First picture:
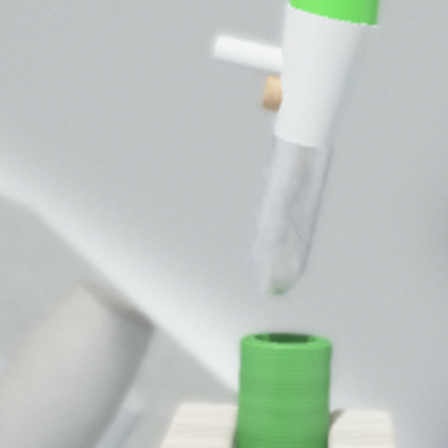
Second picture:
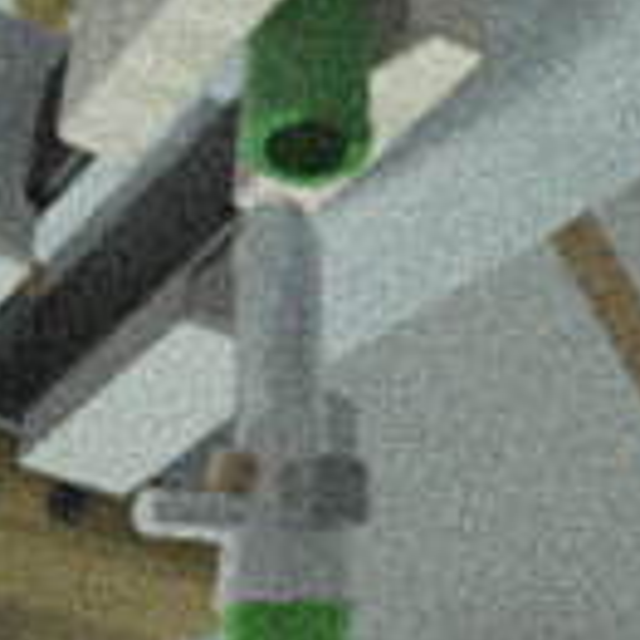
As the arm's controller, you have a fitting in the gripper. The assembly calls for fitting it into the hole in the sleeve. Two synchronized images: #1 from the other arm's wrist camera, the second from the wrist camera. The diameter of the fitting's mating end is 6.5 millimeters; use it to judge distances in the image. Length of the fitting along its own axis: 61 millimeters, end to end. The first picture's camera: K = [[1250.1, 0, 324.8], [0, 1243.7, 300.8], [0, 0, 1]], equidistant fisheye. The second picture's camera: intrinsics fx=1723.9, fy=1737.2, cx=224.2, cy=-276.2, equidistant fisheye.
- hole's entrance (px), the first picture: (286, 338)
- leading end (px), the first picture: (270, 288)
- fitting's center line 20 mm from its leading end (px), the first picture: (311, 109)
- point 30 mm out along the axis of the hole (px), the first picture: (297, 61)
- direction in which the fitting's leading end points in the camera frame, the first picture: [-0.22, 0.92, 0.33]
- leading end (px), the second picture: (276, 207)
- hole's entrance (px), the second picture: (307, 149)
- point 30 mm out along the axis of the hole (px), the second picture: (300, 499)
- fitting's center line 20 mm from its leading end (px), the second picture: (282, 468)
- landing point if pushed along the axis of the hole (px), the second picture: (278, 150)
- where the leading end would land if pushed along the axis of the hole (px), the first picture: (268, 339)
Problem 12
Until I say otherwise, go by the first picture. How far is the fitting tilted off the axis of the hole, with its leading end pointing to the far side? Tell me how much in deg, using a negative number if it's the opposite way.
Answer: 13
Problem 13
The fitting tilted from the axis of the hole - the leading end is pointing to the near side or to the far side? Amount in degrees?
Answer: far side, 13°
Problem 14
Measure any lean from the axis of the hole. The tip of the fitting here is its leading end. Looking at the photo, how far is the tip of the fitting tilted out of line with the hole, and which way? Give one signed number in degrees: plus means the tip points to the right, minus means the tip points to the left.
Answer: -10°
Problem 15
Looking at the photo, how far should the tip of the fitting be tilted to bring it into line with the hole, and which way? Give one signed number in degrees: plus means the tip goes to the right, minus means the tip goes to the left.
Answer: 10°
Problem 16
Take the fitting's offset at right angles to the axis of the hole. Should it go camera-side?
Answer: No.
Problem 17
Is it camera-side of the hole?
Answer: Yes.
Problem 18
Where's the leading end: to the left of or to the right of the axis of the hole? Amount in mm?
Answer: left, 1.9 mm
